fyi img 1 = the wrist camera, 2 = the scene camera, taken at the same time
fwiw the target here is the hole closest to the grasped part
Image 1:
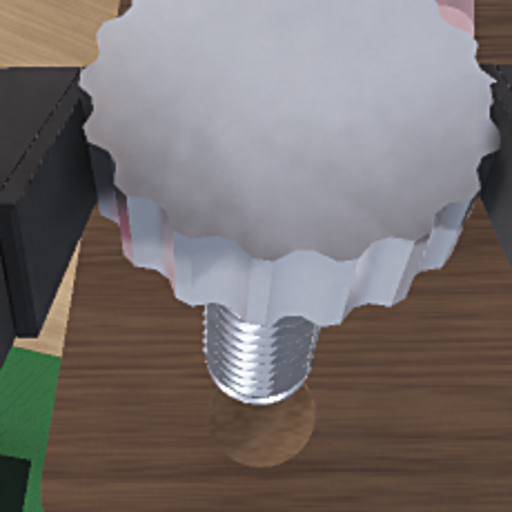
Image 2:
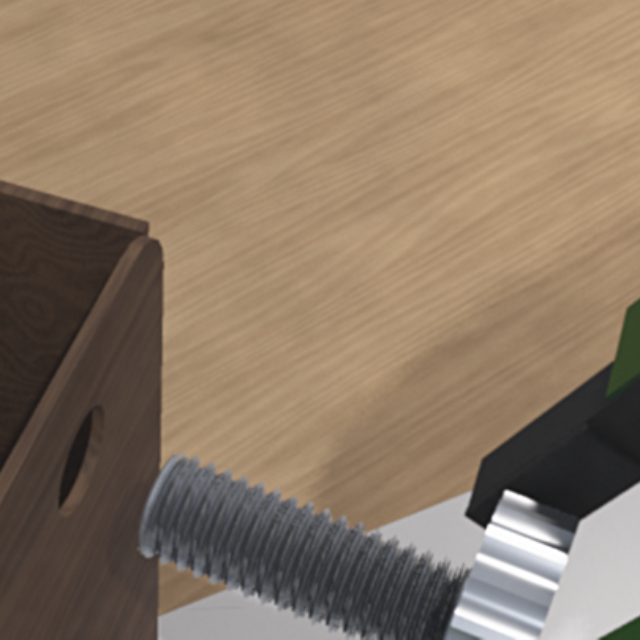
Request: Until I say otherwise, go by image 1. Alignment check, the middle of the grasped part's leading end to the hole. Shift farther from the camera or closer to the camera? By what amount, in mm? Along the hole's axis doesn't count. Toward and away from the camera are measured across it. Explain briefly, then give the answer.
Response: Image 1: tip at (258, 354), hole at (261, 412)
Image 2: tip at (159, 501), hole at (82, 460)
Let g be the gap along the axis, d the offset away from image 1's camera, and s the offset to the right in image 1
s ≈ 0.3 mm
In image 1 it looks 10.1 mm out along the axis: 0.36 g + 0.93 d = 10.1
In image 2 it looks 15.3 mm out along the axis: 0.97 g + 0.22 d - 0.12 s = 15.3
Solving: g = 14.6 mm, d = 5.2 mm
So: Closer, 5.2 mm
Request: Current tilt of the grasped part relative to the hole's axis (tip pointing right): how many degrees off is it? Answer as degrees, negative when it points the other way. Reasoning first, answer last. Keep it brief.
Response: Tip at (258, 354)
50 mm back along its center line: (279, 190)
If it were straight, that would be at (247, 193)
The difference has a component of 32.6 px right
At about 7.5 px/mm, that's 32.6 / 7.5 = 4.3 mm
Its back end leans asin(4.3 / 50) = 5° that way, so its tip points left
So: -5
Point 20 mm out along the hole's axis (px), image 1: (258, 369)
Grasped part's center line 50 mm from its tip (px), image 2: (419, 607)
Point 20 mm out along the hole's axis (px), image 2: (187, 493)
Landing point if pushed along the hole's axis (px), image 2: (83, 477)
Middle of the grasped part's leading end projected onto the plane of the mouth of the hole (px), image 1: (260, 386)
